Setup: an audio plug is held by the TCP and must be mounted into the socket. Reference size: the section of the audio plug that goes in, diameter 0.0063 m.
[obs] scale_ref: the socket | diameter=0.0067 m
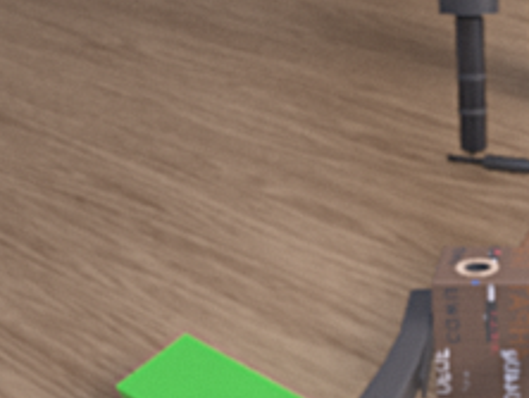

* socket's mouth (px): [477, 267]
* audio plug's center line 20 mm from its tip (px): [470, 61]
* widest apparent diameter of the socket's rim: 28 px
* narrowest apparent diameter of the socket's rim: 11 px
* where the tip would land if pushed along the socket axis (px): [477, 267]
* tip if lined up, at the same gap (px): [473, 152]
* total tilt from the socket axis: 0 deg
